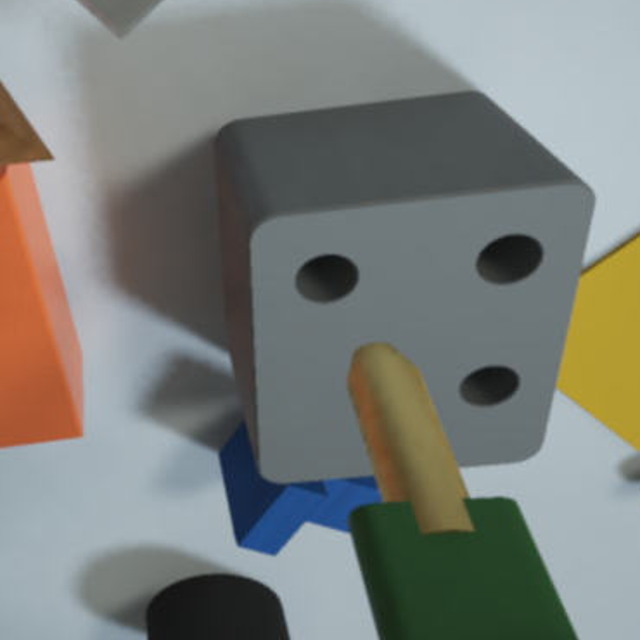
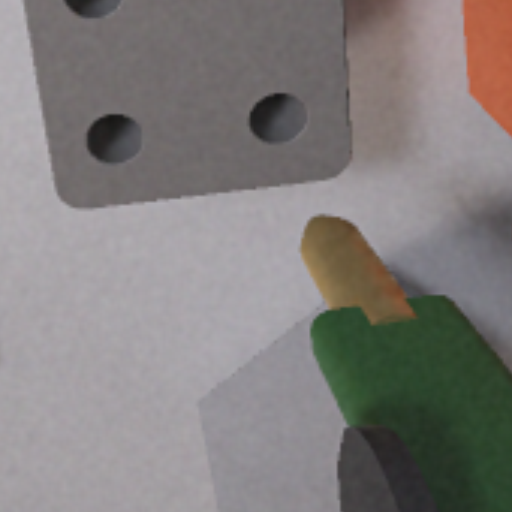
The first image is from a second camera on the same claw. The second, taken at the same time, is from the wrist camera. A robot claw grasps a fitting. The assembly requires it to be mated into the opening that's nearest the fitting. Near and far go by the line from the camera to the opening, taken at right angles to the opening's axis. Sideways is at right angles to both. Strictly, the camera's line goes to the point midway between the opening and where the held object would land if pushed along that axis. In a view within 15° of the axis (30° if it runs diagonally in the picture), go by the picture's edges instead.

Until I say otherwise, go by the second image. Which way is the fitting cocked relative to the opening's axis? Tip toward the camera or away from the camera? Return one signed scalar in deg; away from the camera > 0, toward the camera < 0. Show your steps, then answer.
If it were straight, the fitting would be seen about 46° from end-on
It's seen about 36° from end-on
Its back end leans 46 - 36 = 10° toward the camera, so its tip points away from the camera
Answer: 10
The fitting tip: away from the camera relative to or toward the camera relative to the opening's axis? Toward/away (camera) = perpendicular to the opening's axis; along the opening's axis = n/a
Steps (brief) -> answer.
The second image: tip at [322, 232], opening at [278, 119]
The first image: tip at [373, 353], opening at [326, 279]
Let g be the gap along the axis, d the offset away from the second image's camera, and s the offset to the right in the second image
s ≈ -1.4 mm
In the second image it looks 14.7 mm out along the axis: 0.63 g + 0.78 d + 0.01 s = 14.7
In the first image it looks 9.8 mm out along the axis: 0.7 g - 0.71 d - 0.01 s = 9.8
Solving: g = 18.2 mm, d = 4.2 mm
Answer: Away
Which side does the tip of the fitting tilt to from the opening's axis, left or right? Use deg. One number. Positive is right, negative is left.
-5
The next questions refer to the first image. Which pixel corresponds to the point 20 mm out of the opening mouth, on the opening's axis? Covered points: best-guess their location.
[377, 391]
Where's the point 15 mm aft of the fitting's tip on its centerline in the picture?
[419, 483]
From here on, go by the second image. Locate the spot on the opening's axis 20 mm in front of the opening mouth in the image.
[326, 215]
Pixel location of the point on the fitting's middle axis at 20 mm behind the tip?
[394, 345]
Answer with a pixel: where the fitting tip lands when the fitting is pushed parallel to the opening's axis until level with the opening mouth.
[280, 143]
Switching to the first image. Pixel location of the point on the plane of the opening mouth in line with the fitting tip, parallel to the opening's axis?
[326, 255]
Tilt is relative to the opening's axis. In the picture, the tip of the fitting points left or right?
right
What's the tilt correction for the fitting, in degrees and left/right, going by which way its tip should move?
6° left
